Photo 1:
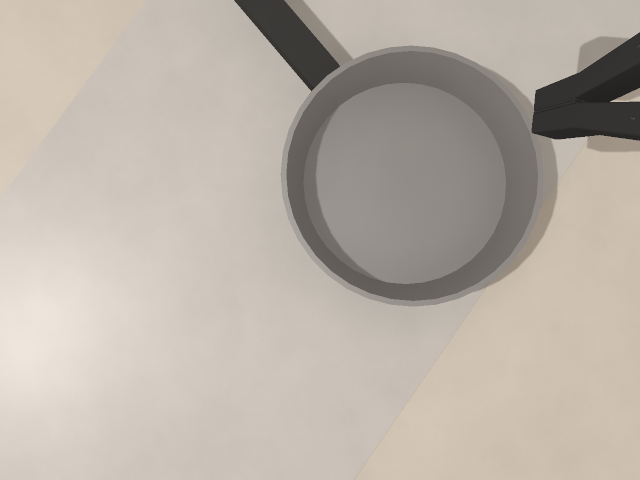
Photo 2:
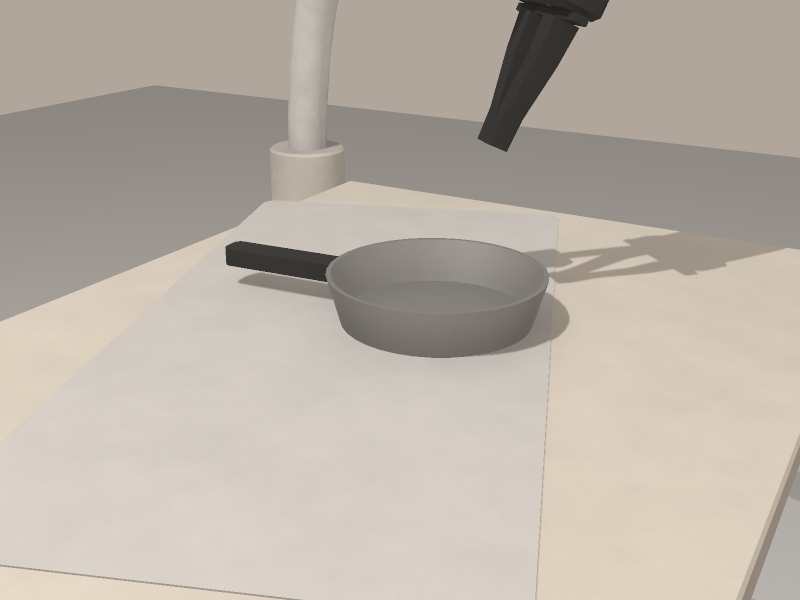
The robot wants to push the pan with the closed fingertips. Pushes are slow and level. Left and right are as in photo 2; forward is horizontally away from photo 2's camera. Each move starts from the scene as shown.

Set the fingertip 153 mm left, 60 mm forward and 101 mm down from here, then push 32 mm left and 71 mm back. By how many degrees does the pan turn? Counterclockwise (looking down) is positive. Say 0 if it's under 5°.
22

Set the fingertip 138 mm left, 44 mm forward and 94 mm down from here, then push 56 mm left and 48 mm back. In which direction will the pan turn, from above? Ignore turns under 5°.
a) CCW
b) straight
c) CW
a

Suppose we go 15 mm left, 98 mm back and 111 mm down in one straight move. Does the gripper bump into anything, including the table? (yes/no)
yes

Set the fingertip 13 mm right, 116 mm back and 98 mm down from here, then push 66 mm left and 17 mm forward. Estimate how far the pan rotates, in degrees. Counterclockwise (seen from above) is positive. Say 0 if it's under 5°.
-26

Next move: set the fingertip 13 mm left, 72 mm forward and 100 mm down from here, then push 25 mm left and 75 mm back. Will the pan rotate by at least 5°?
No.

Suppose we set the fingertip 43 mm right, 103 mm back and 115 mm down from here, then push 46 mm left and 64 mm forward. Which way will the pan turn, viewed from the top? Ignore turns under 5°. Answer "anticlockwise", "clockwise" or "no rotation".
anticlockwise

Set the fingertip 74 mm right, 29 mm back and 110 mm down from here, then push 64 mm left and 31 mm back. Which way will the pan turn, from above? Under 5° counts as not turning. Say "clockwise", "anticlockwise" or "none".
clockwise

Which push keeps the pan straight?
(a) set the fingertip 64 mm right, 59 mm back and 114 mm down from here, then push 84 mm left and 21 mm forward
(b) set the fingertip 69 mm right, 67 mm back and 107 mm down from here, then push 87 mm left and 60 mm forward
(a)
